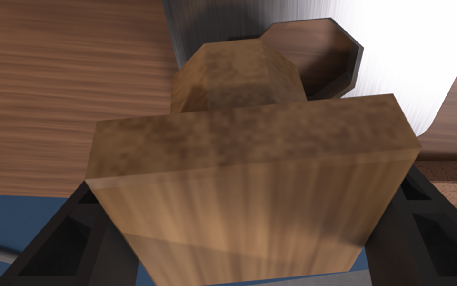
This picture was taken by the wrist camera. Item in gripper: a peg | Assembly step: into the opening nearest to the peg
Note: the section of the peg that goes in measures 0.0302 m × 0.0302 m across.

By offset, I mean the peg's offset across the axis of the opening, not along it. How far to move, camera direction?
5 mm away from the camera.
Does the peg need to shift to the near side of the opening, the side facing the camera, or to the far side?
far
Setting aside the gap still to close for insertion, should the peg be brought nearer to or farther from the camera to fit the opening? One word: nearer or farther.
farther
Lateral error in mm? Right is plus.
-17 mm
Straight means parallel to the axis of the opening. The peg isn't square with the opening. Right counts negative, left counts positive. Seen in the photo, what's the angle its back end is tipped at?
-3.1°
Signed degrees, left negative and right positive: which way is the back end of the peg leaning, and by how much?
+3.1°
